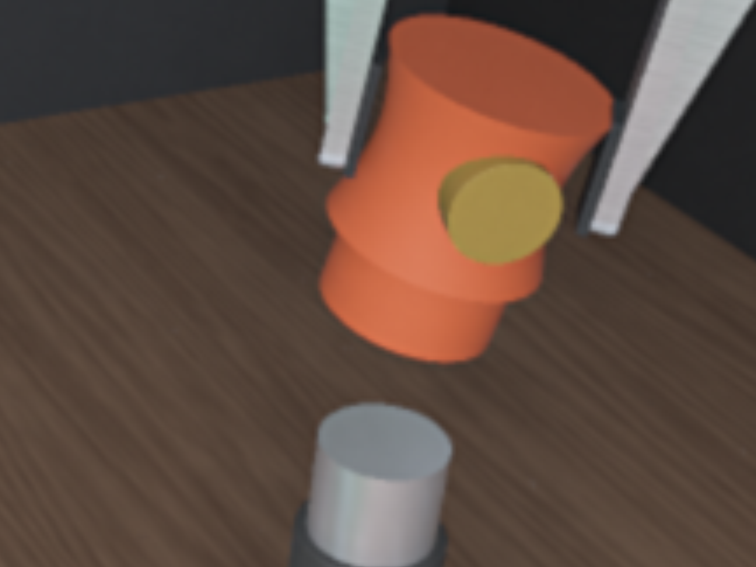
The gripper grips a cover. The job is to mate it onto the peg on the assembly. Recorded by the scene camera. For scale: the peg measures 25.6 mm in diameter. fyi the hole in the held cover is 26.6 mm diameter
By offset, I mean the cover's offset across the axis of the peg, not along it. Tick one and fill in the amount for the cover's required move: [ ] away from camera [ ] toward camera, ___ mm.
Away from camera, 3.5 mm
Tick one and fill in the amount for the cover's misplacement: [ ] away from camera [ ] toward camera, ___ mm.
Toward camera, 3.5 mm
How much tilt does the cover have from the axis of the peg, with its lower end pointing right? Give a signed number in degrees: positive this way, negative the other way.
-12
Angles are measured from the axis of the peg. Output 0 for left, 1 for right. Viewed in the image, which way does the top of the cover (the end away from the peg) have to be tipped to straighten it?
0
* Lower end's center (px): [404, 308]
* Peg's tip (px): [384, 441]
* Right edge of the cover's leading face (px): [489, 337]
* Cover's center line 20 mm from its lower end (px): [443, 216]
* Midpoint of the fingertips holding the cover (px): [465, 194]
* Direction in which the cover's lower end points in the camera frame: [-0.28, 0.80, 0.53]
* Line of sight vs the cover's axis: 61°
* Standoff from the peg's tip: 31.9 mm
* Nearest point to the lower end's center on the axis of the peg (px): [406, 298]
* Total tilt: 12°
